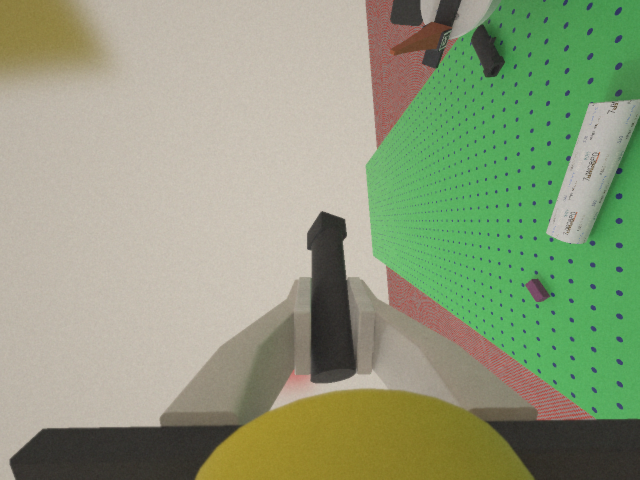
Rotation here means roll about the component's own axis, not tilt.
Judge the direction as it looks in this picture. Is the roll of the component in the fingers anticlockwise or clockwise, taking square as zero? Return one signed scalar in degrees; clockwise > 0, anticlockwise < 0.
+24
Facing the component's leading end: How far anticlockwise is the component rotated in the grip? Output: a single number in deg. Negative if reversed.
+24
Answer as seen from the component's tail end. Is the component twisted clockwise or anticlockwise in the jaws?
Clockwise
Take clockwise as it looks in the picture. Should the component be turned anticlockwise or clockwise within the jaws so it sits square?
Anticlockwise
